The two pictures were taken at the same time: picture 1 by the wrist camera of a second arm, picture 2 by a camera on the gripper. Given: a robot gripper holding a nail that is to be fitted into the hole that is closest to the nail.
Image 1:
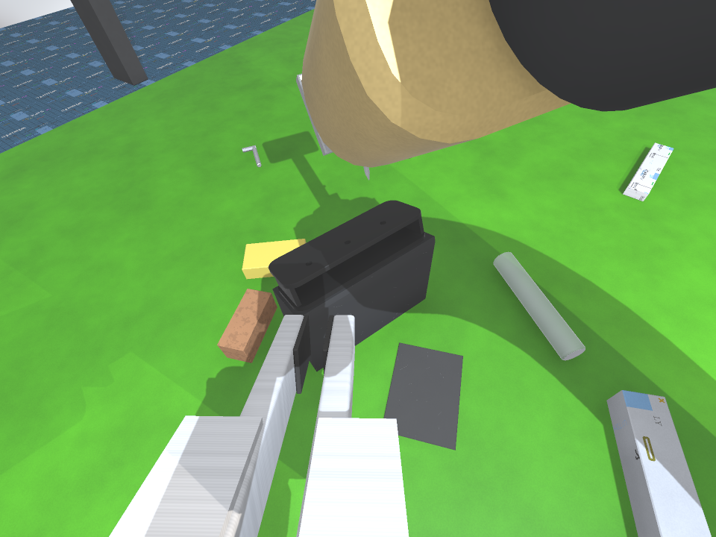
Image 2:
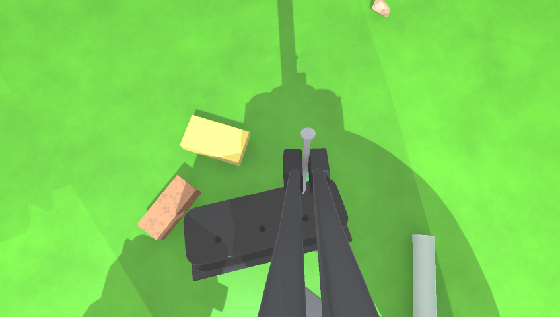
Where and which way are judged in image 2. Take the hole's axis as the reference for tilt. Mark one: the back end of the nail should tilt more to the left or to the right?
left

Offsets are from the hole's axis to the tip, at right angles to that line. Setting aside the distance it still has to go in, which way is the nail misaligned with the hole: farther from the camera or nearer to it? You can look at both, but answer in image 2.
Farther

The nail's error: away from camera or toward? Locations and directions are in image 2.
Away from the camera.

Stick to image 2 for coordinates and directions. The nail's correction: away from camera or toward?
Toward the camera.

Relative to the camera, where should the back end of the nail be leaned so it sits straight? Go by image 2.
Toward the camera

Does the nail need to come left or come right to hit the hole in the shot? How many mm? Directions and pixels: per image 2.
Right, 2 mm

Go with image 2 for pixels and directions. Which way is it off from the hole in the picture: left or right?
Left

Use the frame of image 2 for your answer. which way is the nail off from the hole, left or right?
left
